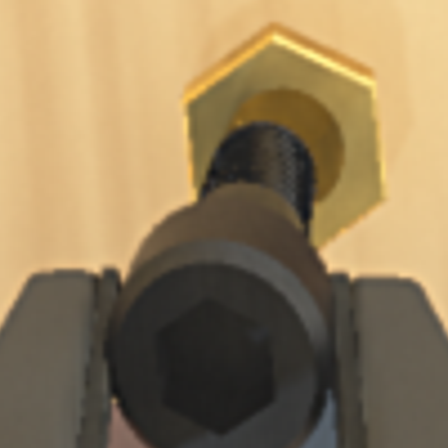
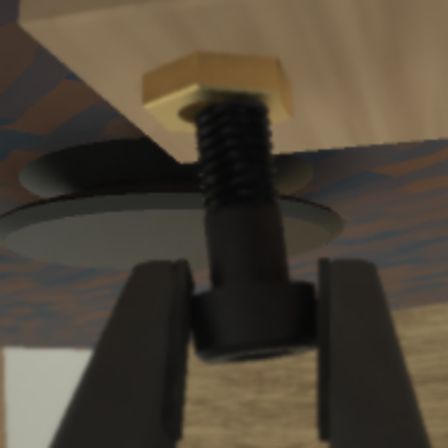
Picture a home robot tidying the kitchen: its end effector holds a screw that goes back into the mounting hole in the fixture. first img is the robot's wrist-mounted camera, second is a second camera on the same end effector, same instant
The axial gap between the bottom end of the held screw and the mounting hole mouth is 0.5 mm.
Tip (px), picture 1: (263, 174)
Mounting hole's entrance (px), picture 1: (284, 151)
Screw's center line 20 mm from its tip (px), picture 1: (235, 283)
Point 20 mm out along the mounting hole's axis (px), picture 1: (281, 245)
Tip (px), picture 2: (231, 111)
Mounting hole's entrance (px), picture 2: (219, 113)
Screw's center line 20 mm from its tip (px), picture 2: (248, 265)
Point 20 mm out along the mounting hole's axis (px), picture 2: (223, 266)
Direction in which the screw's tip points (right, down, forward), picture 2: [-0.14, -0.96, 0.25]
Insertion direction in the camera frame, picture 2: [-0.06, -0.98, 0.21]
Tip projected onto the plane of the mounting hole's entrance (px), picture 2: (231, 107)
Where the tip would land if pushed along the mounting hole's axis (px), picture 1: (263, 172)
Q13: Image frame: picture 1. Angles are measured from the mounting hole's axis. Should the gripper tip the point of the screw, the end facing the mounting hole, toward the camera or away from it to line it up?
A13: Away from it
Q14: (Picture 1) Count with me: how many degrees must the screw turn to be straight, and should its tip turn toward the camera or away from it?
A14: 2.4 degrees, away from the camera.
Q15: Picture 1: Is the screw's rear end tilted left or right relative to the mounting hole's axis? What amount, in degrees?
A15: Left, 4.4°
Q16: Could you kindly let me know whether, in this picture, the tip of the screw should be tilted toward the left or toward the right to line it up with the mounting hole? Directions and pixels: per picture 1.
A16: The tip should be tilted toward the left.
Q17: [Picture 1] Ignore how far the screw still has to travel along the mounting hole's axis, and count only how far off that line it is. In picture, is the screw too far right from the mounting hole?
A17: No
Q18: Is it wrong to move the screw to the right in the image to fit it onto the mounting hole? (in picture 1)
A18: No
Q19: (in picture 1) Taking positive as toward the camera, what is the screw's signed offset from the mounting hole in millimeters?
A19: -2.0 mm
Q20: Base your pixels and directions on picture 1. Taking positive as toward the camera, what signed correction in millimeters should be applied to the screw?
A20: +2.0 mm
